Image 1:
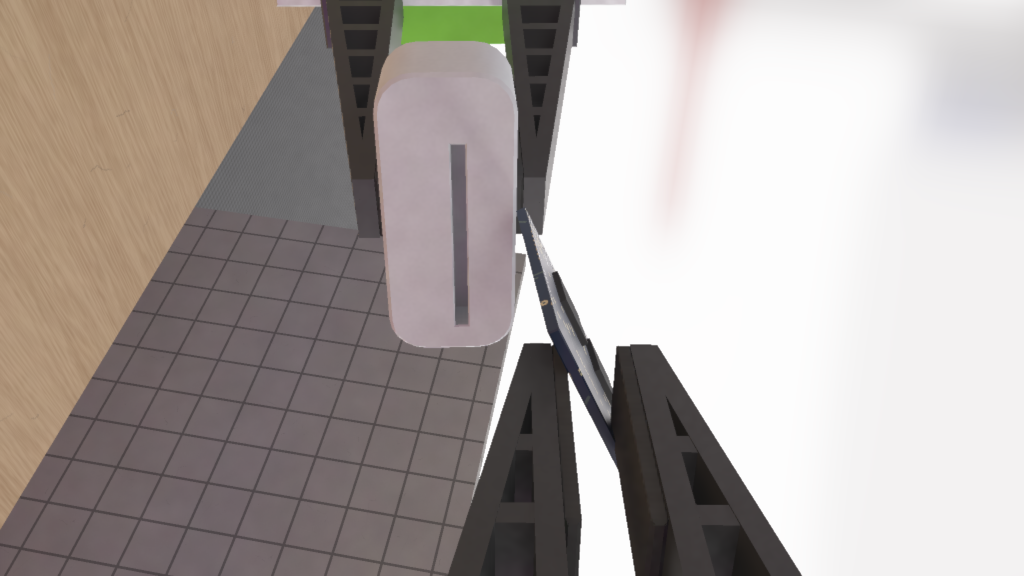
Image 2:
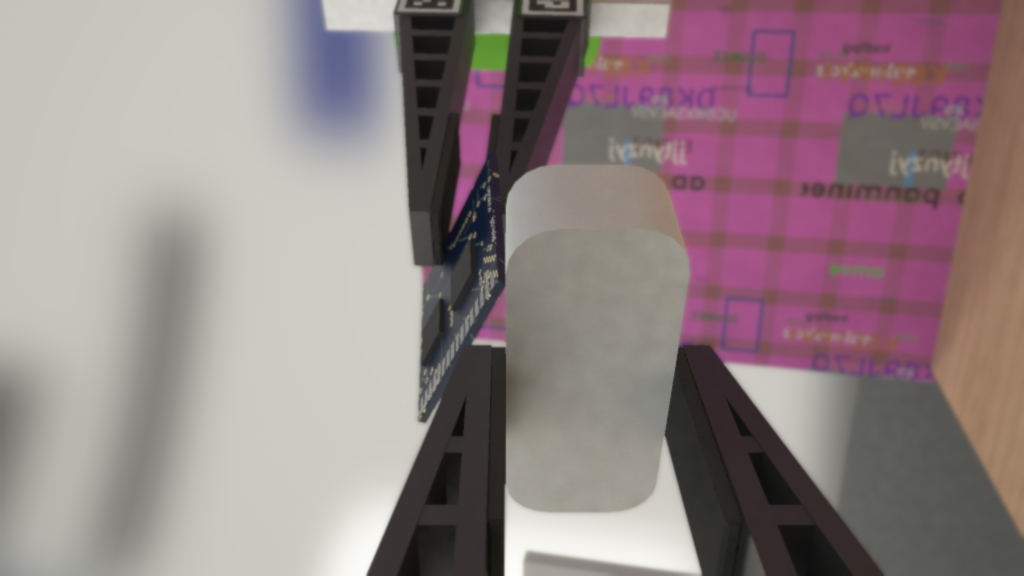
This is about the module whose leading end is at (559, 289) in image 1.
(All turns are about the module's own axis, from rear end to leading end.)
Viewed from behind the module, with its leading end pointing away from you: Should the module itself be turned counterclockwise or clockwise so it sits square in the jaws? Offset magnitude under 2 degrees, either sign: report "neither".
Clockwise

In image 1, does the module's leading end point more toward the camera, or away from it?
Away

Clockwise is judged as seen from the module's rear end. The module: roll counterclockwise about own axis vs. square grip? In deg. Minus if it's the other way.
24
